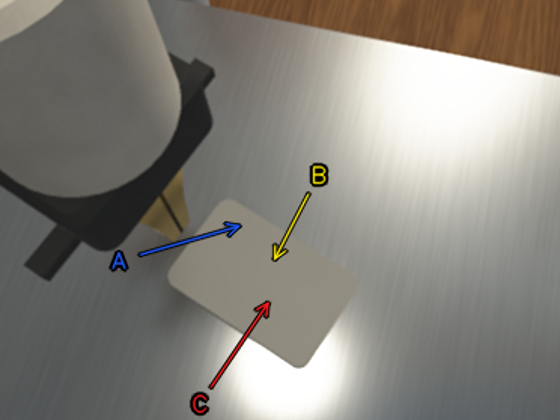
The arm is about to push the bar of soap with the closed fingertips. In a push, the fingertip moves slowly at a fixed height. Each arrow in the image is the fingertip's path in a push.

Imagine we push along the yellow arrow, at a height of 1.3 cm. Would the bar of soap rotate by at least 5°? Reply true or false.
false
